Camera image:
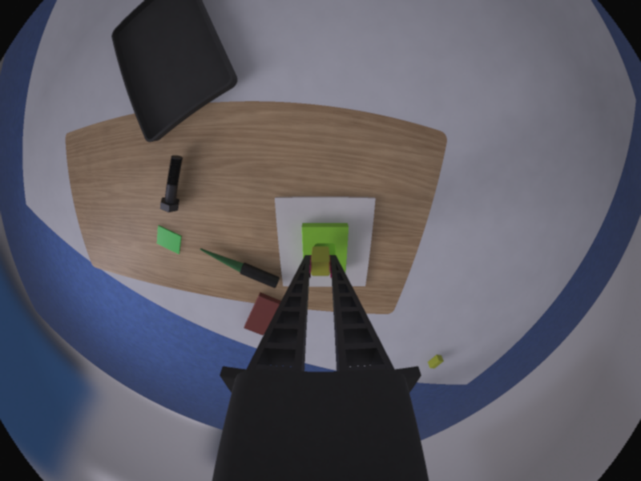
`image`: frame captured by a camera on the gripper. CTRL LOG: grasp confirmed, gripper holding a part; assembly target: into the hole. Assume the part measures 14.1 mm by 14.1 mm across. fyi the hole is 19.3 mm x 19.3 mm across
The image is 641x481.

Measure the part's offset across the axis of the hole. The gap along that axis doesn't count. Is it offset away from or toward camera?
Toward
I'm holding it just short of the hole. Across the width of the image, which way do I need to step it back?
To the right.
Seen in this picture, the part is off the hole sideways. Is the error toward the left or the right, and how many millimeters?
Toward the left, 3.9 mm
